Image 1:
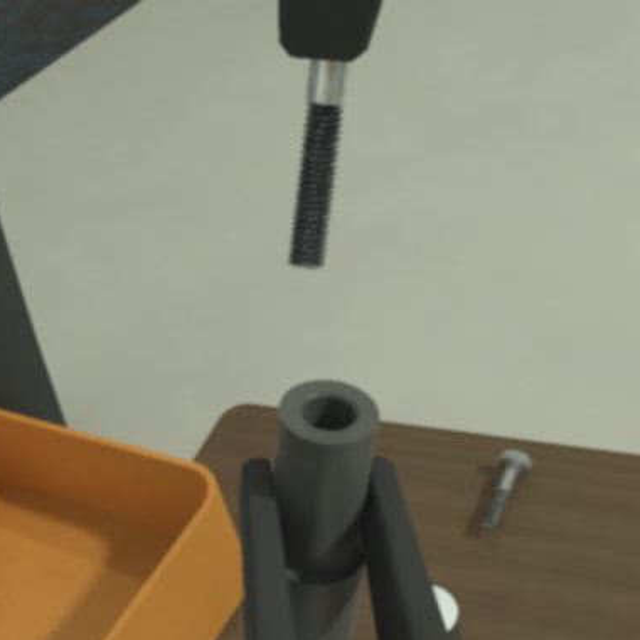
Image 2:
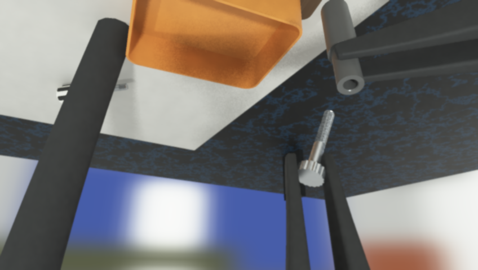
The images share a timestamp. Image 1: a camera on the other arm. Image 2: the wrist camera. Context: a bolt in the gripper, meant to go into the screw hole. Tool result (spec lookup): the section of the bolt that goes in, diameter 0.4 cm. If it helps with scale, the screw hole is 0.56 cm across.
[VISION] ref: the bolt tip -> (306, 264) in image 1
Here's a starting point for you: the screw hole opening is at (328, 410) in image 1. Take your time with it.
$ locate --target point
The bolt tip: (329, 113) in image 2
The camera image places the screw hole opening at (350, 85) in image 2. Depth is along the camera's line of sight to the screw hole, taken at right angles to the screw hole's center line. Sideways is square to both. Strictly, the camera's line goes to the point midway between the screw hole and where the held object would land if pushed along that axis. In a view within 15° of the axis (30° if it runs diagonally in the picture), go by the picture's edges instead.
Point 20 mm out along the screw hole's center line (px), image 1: (351, 242)
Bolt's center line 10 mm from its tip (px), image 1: (318, 165)
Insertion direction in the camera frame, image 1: [0.03, 0.76, 0.65]
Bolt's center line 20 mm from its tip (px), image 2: (316, 153)
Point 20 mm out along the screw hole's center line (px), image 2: (359, 124)
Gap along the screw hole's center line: 12 mm
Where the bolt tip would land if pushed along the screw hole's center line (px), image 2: (326, 91)
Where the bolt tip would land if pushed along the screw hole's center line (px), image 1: (296, 356)
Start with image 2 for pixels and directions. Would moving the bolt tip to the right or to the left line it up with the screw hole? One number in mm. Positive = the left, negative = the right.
-10
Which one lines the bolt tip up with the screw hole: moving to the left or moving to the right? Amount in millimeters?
10 mm right
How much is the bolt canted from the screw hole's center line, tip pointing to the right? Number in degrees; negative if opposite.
+17
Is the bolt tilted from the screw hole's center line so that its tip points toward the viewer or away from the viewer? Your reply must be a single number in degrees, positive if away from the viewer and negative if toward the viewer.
+7
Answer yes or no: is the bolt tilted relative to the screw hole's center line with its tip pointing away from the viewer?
Yes
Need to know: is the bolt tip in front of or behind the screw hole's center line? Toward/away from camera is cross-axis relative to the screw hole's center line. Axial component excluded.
Behind
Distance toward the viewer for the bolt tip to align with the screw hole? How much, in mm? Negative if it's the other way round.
+1
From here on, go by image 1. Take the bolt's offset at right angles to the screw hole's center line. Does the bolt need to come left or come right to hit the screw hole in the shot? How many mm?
Right, 4 mm
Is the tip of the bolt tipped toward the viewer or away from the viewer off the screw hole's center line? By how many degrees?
18 degrees toward
